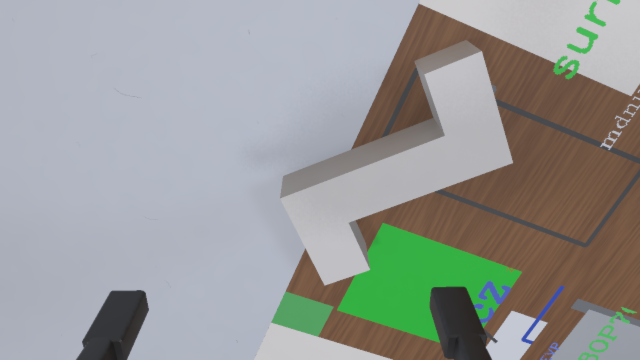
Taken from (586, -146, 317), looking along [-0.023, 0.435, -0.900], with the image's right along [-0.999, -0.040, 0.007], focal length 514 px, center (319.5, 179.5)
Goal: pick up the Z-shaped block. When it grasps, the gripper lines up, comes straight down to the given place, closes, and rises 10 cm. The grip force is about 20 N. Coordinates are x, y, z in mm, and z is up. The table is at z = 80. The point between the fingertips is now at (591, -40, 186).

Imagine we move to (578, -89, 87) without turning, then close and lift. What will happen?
A finger hits the Z-shaped block on the way in.
